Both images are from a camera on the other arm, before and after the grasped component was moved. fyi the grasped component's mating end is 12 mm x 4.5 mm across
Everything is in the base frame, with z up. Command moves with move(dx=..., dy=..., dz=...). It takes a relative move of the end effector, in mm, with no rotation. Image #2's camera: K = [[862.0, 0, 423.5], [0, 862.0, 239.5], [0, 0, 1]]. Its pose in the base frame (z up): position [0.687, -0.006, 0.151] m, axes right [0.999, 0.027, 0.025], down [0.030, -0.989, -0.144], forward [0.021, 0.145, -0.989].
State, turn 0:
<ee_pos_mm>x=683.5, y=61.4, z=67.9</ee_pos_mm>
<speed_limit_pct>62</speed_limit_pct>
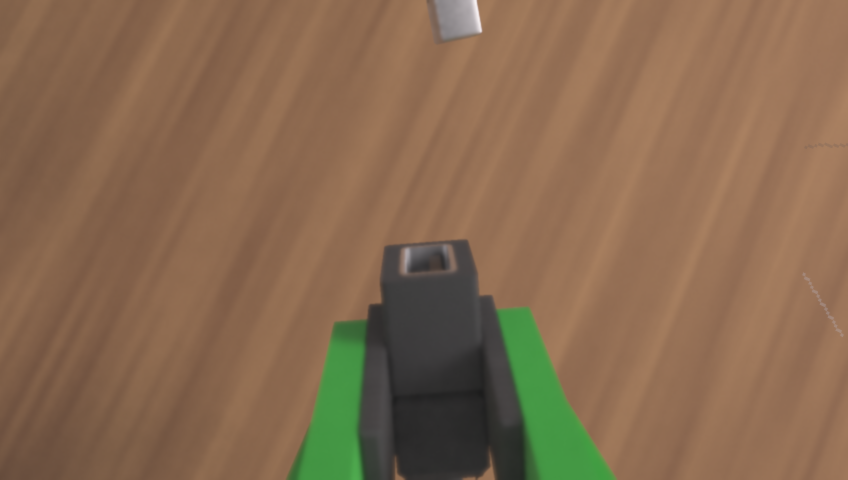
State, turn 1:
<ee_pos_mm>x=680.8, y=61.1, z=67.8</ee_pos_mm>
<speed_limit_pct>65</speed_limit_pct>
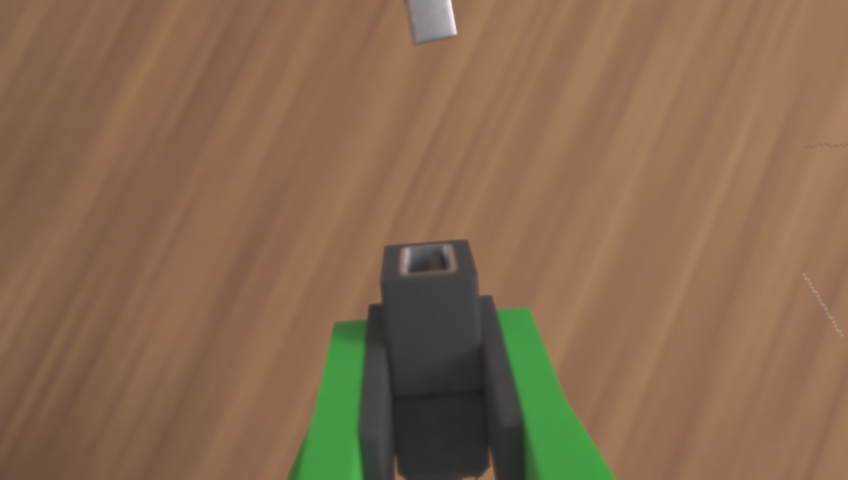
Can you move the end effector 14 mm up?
move(dx=0.0, dy=0.0, dz=14.0)
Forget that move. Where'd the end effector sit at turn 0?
x=683.5, y=61.4, z=67.9
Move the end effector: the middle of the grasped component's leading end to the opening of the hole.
move(dx=0.1, dy=-24.5, dz=-5.6)
